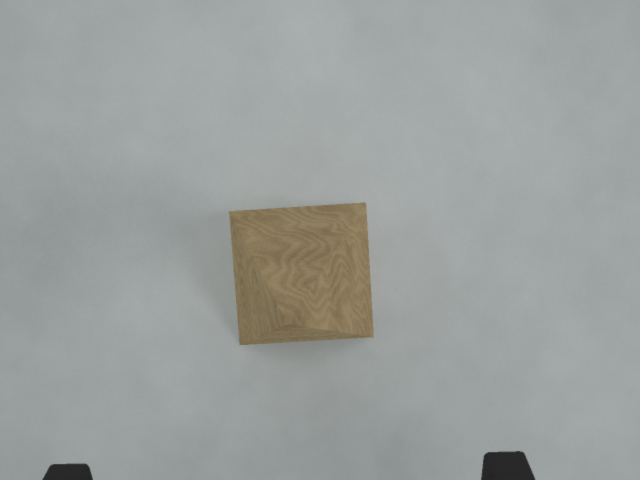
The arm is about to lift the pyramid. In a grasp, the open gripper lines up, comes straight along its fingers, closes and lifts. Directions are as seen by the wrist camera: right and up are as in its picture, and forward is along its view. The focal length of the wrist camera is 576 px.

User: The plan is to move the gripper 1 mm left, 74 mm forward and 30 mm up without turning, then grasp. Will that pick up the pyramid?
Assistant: Yes
